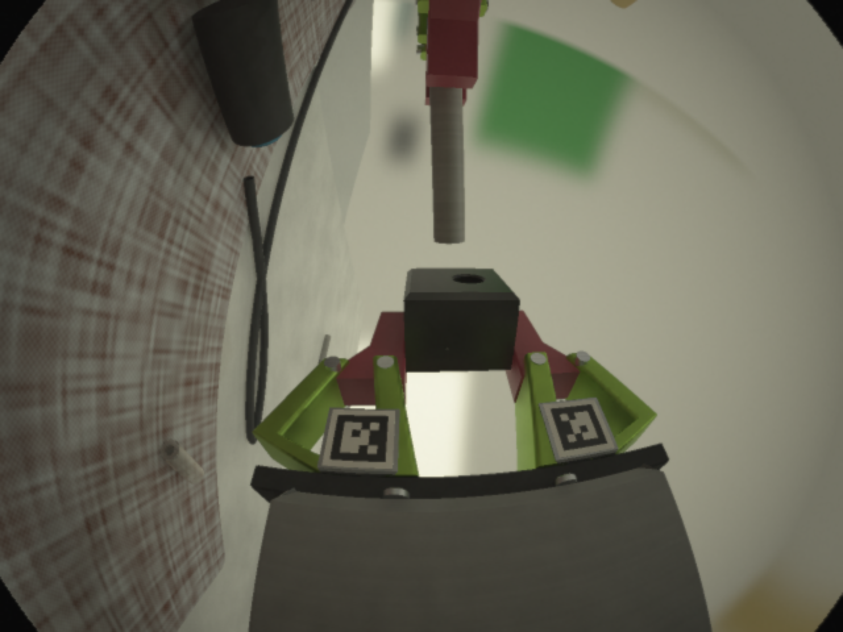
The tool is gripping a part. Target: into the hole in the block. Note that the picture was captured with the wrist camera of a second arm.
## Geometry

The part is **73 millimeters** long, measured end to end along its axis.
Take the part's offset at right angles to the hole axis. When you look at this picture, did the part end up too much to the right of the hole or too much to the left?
left
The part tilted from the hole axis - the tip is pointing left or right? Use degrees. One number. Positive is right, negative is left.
1
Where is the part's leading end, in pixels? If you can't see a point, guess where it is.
(449,240)
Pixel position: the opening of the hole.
(468,278)
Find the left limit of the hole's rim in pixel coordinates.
(453,277)
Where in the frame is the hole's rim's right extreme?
(483,279)
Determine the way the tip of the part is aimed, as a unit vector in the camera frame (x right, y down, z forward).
[0.03, 0.90, 0.43]
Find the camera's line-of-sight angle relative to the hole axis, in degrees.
74
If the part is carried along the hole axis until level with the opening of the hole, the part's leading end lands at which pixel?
(448,278)
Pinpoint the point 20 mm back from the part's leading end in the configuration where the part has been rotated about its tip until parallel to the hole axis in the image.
(450,175)
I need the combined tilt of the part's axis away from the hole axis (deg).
2
